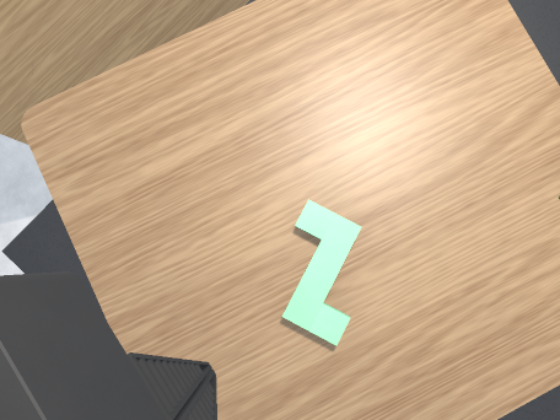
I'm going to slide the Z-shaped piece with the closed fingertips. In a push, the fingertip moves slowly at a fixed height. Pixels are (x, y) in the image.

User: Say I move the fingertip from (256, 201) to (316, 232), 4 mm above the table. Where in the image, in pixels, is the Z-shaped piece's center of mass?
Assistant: (322, 270)

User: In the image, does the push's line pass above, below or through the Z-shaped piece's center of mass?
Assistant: Above it

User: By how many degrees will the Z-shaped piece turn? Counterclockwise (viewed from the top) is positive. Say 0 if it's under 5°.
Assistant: -17
